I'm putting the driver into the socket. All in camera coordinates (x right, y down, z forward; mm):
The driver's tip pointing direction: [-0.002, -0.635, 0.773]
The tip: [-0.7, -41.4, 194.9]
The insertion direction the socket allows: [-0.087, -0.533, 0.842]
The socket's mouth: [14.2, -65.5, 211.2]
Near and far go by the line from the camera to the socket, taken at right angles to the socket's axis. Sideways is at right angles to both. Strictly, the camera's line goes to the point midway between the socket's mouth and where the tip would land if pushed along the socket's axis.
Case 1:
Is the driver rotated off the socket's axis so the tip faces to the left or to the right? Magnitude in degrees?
7 deg right
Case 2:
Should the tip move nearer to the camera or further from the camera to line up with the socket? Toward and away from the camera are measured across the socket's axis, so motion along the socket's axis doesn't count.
nearer
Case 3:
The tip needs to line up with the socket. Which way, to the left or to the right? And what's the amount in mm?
20.3 mm right
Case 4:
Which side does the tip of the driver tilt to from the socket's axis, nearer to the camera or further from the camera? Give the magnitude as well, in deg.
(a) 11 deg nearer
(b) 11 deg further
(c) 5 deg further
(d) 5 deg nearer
d
